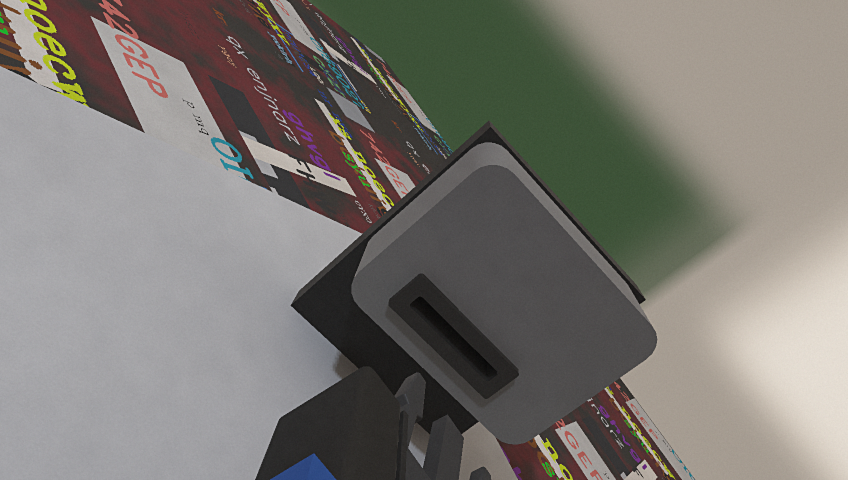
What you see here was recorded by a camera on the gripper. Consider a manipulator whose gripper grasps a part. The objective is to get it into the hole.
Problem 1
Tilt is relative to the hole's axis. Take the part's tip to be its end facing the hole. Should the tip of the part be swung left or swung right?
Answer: It should be swung left.
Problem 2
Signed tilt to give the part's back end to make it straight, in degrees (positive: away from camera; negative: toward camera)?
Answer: +5°
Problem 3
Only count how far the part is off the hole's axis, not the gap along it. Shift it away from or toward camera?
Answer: Away
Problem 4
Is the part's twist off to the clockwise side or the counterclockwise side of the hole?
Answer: clockwise
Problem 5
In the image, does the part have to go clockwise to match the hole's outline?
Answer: No.
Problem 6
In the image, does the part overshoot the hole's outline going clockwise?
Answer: Yes.
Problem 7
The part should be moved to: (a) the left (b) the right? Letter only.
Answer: b
